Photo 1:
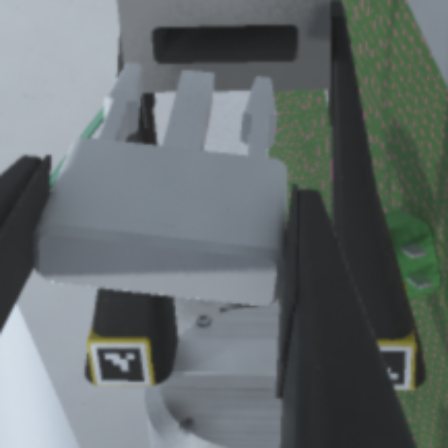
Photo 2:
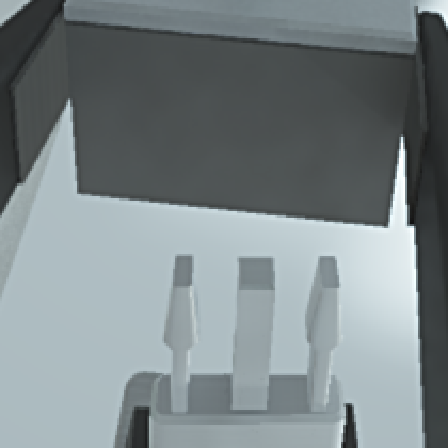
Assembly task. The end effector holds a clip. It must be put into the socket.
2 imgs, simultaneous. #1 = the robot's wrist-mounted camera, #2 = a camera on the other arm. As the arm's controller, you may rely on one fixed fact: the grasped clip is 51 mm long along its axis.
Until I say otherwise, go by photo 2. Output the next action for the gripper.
Swing the clip's back end 5° away from the viewer, pivoting on its tip. Roll it 8° anticlockwise, as seen from its back end. Move the clip 3.1 mm to the left. Then slide it straight in.
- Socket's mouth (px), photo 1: (225, 44)
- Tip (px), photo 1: (197, 87)
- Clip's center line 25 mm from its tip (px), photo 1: (180, 163)
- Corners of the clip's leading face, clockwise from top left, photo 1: (126, 62), (271, 78), (267, 111), (125, 96)
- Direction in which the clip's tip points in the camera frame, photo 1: [0.07, -0.49, 0.87]
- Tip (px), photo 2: (256, 270)
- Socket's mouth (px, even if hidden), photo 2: (242, 158)
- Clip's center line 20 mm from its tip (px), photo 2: (250, 362)
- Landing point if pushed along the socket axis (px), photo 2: (263, 158)
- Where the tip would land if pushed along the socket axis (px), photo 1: (210, 42)
